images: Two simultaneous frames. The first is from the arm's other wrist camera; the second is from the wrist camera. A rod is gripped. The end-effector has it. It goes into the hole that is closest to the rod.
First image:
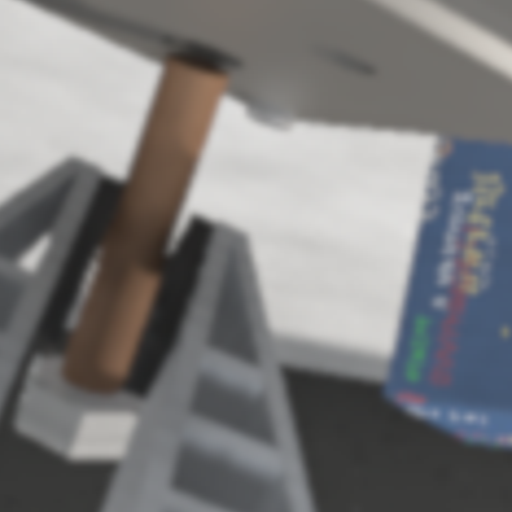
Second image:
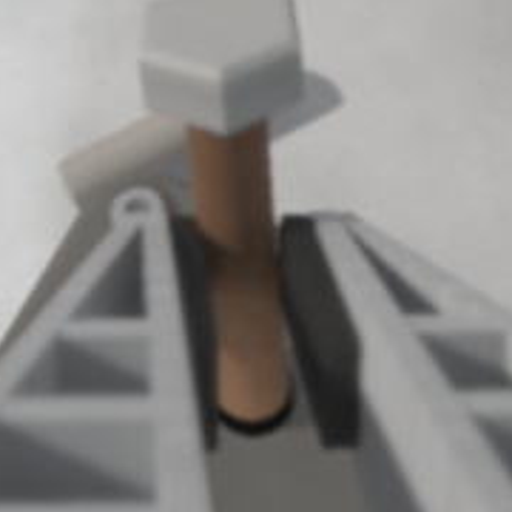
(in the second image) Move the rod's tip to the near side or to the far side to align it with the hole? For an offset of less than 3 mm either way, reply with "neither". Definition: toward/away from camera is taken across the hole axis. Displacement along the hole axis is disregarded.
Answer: neither

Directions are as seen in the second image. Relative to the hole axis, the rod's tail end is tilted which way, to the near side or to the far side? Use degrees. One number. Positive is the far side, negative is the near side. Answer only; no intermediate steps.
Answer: 21.8

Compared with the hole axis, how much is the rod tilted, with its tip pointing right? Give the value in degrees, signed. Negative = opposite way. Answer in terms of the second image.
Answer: 1.2
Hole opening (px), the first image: (202, 51)
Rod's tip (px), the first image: (198, 64)
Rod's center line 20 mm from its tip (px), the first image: (124, 280)
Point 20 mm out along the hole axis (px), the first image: (127, 279)
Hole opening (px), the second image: (251, 388)
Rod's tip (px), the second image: (251, 387)
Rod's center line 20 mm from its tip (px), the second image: (233, 193)
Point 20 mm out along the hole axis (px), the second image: (245, 293)
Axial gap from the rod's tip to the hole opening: 1.2 mm
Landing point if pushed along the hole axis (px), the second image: (251, 392)
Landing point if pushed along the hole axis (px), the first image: (202, 51)

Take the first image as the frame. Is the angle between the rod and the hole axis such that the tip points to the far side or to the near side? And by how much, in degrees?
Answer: 21.8 degrees to the near side

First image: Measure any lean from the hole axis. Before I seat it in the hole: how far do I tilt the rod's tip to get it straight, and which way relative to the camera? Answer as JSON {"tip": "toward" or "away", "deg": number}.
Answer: {"tip": "away", "deg": 21.8}
